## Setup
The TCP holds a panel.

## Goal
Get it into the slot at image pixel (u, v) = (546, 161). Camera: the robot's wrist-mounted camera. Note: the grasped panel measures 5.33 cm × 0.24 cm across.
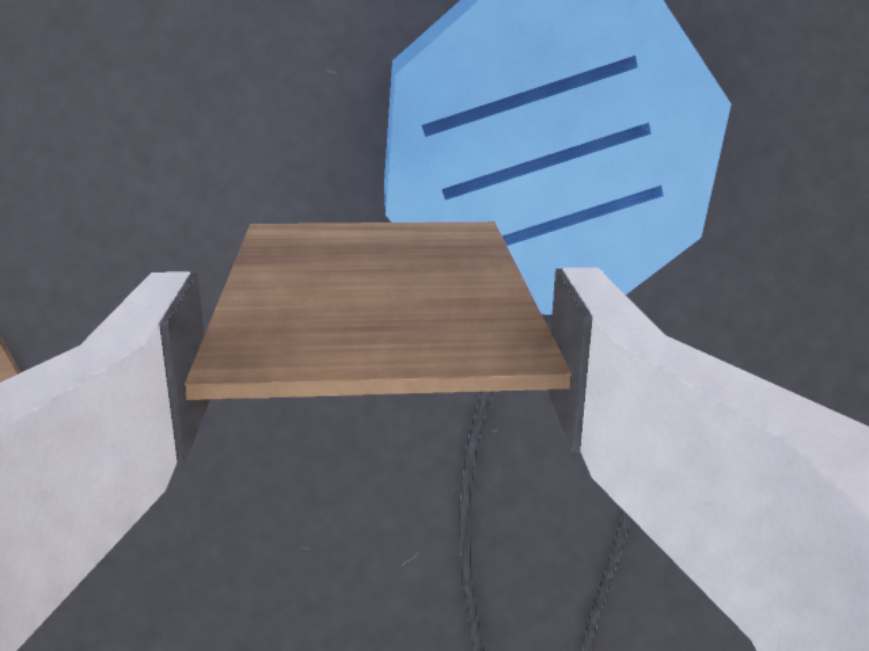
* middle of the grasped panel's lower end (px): [374, 227]
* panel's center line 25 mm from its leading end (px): [376, 266]
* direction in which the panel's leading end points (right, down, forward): [-0.09, -0.41, 0.91]
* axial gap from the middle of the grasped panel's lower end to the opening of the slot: 28 mm
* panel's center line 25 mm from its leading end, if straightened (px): [374, 264]
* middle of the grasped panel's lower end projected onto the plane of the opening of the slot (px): [373, 196]
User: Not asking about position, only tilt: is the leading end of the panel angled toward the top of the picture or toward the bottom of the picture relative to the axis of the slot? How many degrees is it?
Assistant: 0.8° up
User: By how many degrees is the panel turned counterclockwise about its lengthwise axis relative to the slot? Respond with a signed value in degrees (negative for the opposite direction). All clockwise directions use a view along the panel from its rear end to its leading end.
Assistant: -18.0
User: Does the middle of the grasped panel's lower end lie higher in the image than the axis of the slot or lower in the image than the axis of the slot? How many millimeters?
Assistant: 8 mm lower
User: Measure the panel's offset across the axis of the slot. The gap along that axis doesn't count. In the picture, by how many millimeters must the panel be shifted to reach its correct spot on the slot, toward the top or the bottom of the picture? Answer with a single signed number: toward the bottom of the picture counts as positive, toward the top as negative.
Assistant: -8 mm
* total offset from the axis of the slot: 44 mm
